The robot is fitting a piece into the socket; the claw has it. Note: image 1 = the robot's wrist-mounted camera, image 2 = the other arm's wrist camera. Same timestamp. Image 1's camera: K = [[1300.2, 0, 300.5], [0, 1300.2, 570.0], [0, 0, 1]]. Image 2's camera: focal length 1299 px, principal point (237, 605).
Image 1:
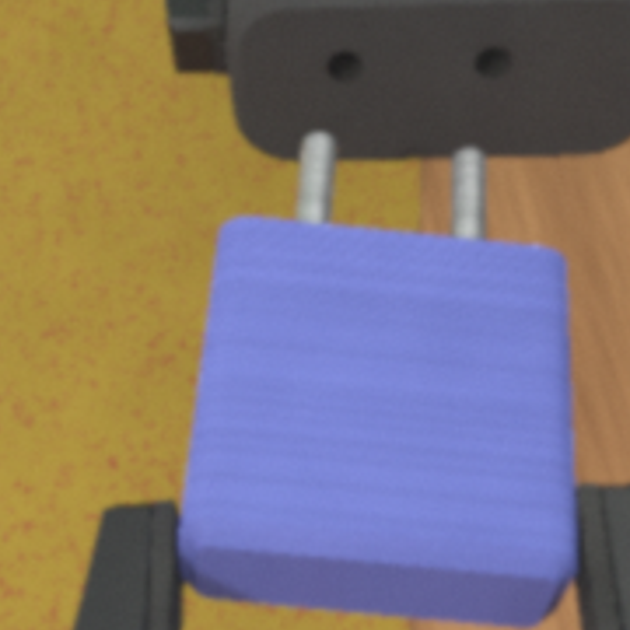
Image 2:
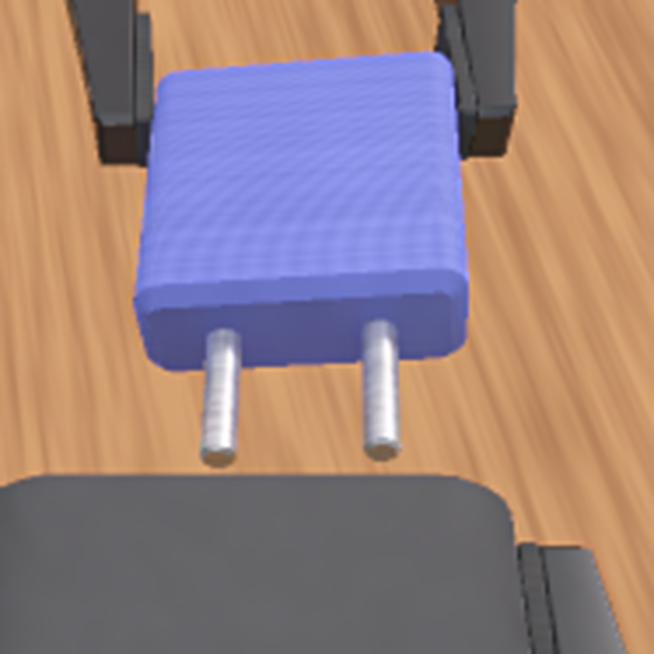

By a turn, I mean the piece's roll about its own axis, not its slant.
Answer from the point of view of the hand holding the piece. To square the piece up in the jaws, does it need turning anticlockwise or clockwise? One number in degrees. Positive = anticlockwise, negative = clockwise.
+7.1
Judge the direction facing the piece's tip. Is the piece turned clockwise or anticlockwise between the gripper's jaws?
anticlockwise
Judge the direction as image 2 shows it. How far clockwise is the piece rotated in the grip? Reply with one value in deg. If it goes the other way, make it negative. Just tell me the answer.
-7.1
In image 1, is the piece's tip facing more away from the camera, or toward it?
away
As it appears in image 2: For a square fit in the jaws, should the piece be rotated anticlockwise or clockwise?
clockwise
